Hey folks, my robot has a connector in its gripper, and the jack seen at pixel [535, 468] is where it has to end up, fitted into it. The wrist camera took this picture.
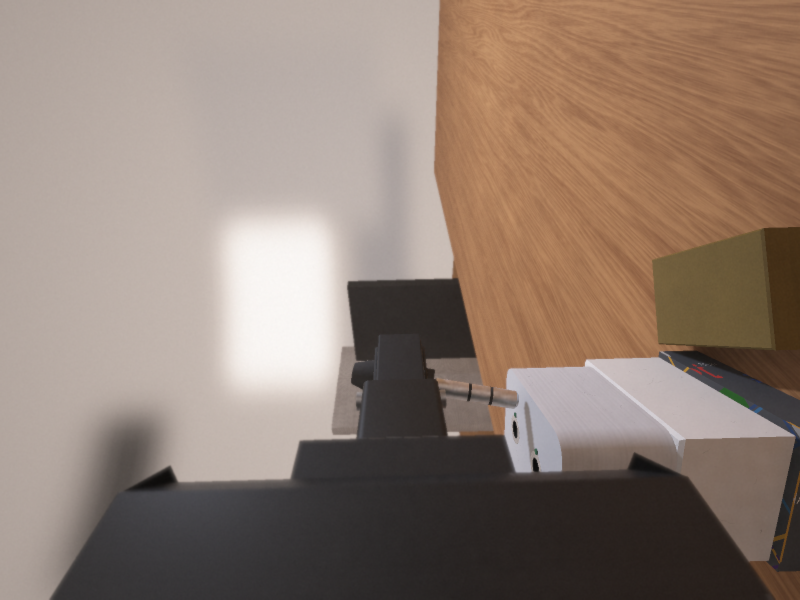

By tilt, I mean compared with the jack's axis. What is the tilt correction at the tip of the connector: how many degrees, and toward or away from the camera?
2° away from the camera

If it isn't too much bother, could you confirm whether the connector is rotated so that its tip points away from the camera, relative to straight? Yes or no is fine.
No

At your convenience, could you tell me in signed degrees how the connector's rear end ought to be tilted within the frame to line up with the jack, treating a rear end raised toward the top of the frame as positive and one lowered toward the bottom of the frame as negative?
-11°

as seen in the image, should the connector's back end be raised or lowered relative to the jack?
it should be lowered.

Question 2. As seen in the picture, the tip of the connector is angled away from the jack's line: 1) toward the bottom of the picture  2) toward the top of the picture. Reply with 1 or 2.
1

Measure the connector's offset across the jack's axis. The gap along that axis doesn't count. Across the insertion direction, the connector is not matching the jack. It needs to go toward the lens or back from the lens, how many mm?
Toward the lens, 2.3 mm.

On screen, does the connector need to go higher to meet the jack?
No

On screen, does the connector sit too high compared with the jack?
Yes

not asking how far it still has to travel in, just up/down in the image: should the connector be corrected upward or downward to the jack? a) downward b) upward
a
